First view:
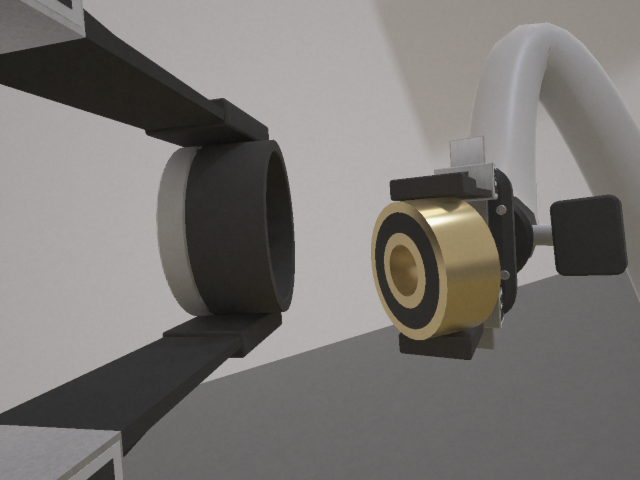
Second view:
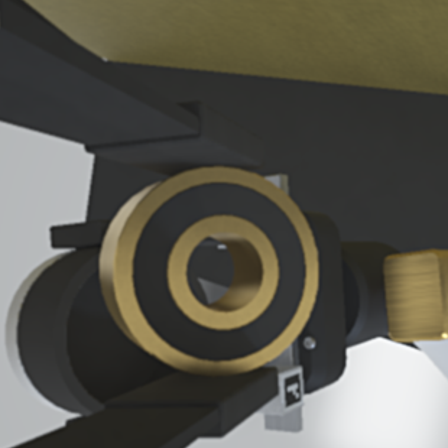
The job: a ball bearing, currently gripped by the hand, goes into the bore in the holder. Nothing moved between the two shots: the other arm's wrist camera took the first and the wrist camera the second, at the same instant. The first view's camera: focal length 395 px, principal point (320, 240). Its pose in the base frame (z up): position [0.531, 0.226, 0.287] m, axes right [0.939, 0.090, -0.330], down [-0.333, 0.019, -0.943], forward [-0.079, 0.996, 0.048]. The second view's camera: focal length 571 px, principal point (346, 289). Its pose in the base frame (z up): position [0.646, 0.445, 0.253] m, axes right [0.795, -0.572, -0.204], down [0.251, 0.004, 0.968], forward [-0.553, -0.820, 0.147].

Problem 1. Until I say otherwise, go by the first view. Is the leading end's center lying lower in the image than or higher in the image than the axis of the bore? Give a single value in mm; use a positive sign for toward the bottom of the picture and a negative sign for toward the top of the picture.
16.1
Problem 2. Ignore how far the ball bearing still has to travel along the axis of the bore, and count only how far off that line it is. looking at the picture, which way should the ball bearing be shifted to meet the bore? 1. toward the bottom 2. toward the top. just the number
2
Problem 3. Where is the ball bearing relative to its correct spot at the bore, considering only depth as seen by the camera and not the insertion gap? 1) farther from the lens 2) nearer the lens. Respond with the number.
1
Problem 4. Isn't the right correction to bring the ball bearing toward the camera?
Yes
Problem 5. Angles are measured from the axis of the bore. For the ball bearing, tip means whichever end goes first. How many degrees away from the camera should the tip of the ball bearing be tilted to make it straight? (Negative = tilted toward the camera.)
23.4°
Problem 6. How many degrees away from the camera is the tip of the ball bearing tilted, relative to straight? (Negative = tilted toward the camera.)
-23.4°
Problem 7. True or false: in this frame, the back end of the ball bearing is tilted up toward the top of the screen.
True
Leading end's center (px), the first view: (402, 270)
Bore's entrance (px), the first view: (282, 226)
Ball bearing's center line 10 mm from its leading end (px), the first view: (429, 265)
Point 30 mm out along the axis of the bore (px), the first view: (381, 219)
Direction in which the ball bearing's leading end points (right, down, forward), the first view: [-0.94, 0.12, -0.33]
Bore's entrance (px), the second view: (142, 332)
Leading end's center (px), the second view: (200, 270)
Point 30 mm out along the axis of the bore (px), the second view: (213, 334)
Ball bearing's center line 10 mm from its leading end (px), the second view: (213, 271)
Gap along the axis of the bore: 36.4 mm
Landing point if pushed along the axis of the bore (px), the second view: (112, 275)
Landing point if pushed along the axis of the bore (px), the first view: (290, 277)
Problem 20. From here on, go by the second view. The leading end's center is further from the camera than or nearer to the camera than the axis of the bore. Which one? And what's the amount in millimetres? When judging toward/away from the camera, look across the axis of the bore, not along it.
9.6 mm nearer
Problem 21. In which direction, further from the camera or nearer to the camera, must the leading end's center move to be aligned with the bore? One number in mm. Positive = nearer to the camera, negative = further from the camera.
-9.6
